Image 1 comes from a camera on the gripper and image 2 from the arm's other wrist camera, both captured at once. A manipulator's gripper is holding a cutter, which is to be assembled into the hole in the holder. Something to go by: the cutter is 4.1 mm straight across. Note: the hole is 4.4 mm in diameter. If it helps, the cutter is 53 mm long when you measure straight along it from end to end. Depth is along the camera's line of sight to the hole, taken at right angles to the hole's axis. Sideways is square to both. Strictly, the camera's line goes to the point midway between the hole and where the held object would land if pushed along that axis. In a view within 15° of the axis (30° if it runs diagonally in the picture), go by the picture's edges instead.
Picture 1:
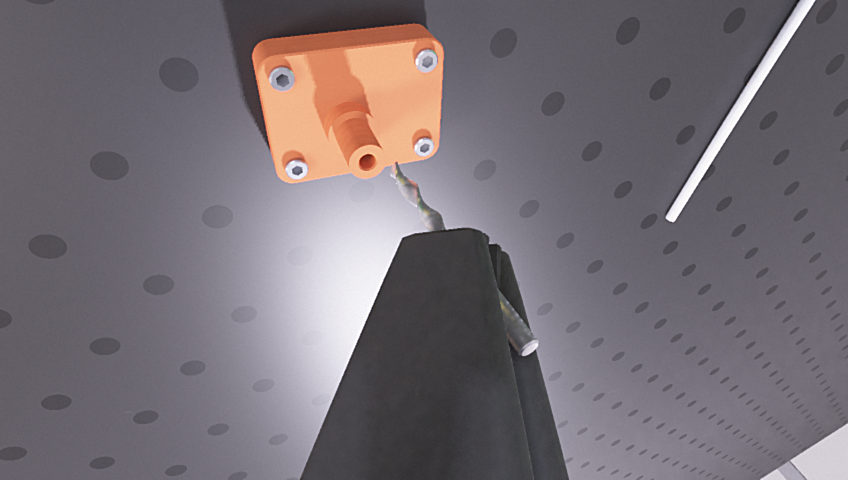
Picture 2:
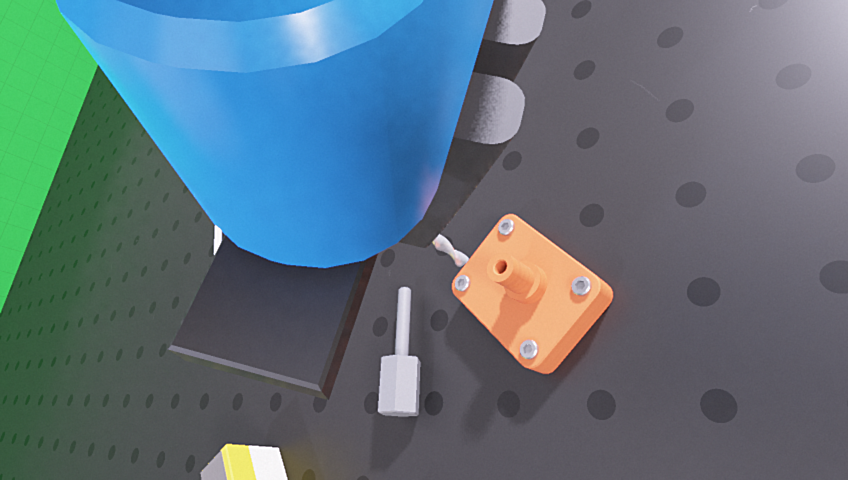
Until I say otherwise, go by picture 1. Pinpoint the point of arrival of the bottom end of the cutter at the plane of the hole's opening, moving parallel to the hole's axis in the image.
(378, 142)
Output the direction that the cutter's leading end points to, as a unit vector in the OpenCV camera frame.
[-0.48, -0.67, 0.57]
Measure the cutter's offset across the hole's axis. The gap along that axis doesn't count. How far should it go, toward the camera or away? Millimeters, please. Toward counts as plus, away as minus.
-3.6 mm
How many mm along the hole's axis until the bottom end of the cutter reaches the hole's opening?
12.1 mm
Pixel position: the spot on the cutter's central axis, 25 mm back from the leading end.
(449, 241)
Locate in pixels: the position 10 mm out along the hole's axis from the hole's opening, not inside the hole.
(379, 184)
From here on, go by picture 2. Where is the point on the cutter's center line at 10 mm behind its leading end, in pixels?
(444, 246)
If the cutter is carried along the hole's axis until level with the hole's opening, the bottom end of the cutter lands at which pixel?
(484, 274)
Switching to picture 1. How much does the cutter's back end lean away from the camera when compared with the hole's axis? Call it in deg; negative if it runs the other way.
9
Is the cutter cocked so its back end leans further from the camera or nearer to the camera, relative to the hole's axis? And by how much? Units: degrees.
9 degrees further
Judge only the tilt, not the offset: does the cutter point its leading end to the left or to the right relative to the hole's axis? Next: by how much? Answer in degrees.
5 degrees left
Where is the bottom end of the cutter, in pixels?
(394, 168)
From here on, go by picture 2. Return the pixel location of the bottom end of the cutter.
(463, 262)
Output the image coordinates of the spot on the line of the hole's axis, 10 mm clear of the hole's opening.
(483, 256)
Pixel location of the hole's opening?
(500, 267)
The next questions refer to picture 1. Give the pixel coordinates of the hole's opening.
(367, 162)
